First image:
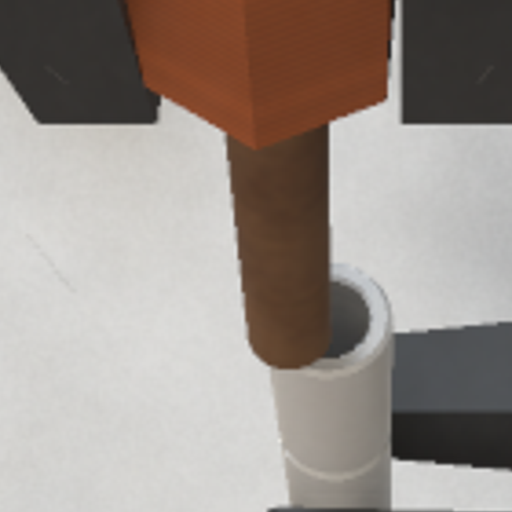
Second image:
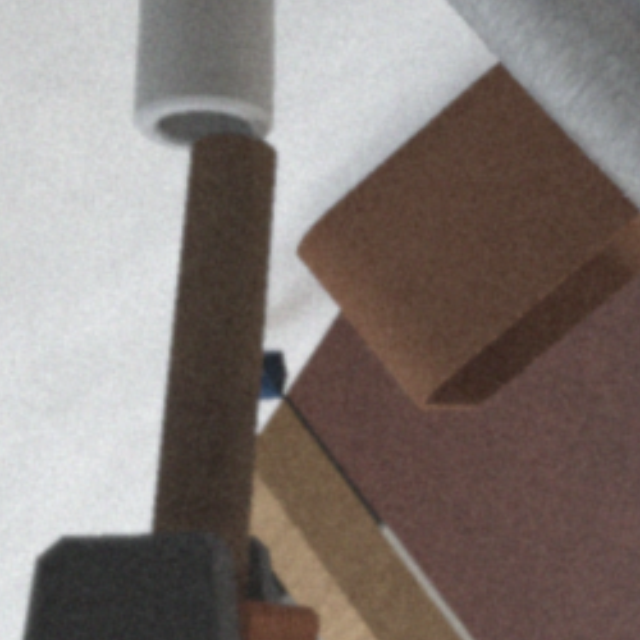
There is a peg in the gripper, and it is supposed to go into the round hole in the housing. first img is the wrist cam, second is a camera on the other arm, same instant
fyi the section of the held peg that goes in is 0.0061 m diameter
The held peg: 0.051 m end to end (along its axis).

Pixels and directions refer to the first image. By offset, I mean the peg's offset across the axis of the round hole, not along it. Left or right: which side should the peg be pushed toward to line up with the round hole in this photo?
right

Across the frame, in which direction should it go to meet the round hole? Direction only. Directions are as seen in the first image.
right

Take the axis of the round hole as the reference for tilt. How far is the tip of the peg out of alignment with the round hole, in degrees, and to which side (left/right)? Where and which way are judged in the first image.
1.7 degrees, left

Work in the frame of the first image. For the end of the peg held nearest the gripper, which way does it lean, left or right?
right

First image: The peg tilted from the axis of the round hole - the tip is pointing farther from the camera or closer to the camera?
Closer

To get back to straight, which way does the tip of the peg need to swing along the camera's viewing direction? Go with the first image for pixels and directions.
Away from the camera

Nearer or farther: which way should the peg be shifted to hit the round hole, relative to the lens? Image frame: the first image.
Farther

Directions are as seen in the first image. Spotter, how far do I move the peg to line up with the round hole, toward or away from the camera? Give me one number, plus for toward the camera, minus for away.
-1.5 mm

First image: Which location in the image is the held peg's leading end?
(289, 335)

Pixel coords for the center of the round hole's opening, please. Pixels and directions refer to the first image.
(327, 316)

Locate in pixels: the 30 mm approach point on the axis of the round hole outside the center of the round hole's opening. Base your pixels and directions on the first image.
(306, 42)

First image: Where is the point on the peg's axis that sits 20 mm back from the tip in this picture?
(278, 156)

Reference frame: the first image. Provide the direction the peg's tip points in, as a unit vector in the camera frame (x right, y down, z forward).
[-0.02, 0.38, 0.92]

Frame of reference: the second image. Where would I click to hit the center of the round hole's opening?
(203, 129)

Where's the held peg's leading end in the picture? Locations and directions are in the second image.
(234, 147)

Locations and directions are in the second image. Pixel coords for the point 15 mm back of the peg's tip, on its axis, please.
(215, 360)

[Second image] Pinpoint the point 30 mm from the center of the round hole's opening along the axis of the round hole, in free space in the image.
(190, 604)

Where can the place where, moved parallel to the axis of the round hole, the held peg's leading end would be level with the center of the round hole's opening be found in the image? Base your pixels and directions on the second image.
(234, 143)

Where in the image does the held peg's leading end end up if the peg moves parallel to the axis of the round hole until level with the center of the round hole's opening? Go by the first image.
(290, 338)

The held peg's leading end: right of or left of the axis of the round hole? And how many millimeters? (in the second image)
2.2 mm right

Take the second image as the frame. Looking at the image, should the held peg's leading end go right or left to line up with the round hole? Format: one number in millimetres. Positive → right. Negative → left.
-2.2
